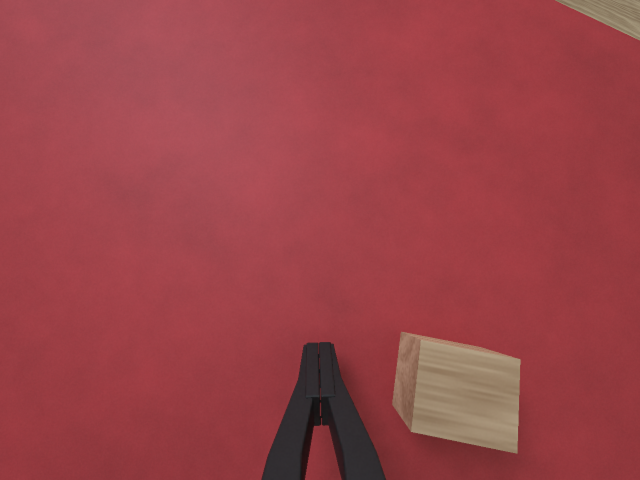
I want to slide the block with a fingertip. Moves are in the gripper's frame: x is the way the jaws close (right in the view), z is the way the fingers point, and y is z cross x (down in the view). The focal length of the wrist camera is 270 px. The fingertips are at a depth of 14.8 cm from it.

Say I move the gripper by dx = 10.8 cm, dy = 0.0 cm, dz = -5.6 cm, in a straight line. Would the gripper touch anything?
Yes

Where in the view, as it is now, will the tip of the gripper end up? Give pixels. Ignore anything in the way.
[622, 460]

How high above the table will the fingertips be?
5.7 cm

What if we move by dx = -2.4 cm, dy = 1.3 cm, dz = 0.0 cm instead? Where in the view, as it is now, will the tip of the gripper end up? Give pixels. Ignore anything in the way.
[277, 374]

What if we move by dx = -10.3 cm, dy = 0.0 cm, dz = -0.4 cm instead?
[123, 370]
